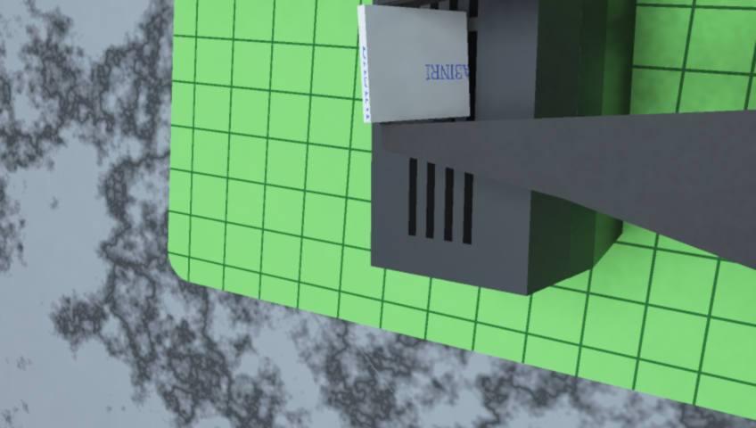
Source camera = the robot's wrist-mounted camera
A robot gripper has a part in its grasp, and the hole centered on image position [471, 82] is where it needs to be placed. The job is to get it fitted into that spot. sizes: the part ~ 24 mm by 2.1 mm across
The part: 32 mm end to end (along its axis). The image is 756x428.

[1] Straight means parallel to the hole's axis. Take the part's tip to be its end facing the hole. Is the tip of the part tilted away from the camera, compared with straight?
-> No
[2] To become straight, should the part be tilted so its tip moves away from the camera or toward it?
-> It should be tilted so its tip moves away from the camera.
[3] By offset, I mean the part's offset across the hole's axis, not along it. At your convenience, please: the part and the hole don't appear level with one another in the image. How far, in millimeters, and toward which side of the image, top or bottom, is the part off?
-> Toward the top, 4.1 mm
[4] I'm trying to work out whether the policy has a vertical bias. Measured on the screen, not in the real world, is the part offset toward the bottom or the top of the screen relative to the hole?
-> Top
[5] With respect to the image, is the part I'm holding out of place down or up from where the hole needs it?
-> up
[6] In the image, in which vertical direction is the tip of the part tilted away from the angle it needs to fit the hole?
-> Up
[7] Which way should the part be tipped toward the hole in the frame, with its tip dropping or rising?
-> dropping
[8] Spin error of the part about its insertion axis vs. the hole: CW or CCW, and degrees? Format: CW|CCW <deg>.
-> CCW 3.3
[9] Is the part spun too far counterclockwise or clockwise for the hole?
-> Counterclockwise
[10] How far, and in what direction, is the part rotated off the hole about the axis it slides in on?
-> 3.3 degrees counterclockwise
